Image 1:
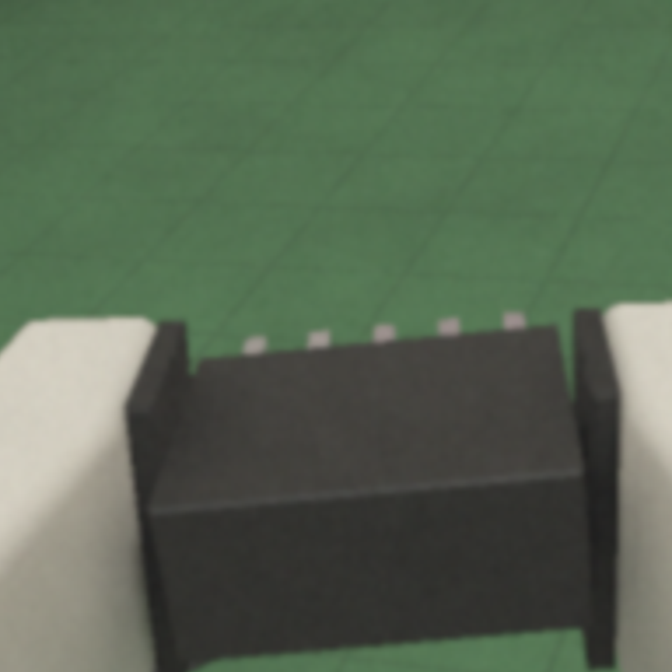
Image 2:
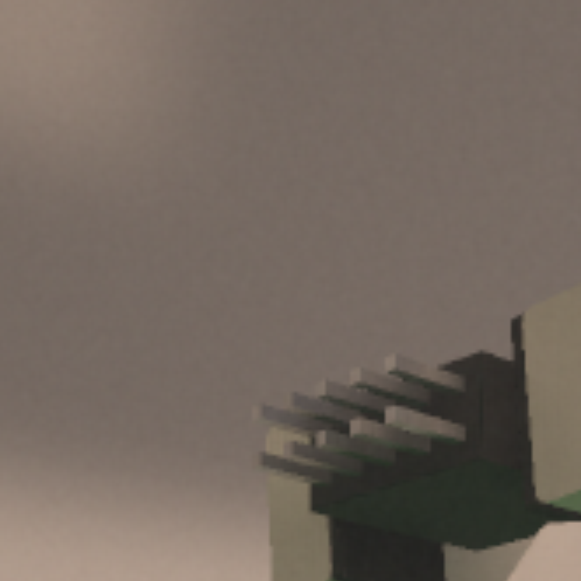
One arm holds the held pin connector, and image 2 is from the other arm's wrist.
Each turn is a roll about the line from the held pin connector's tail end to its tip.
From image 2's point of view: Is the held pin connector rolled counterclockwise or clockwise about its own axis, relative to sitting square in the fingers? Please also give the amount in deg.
4 deg clockwise
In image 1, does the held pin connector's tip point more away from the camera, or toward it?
Away
